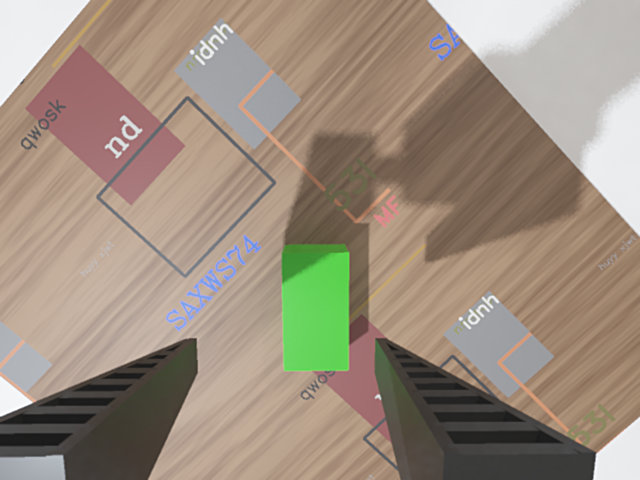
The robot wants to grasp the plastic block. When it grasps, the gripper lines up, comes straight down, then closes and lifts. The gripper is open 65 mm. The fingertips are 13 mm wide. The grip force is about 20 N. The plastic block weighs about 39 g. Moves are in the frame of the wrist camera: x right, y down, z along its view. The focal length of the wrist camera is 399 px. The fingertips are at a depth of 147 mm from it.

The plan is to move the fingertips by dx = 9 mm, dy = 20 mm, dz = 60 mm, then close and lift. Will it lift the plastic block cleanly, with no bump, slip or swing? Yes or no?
Yes

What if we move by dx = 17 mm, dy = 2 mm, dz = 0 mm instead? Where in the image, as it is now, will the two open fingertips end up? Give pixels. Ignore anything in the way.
(243, 361) and (420, 361)

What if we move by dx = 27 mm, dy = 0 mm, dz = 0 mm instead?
(271, 355) and (447, 354)
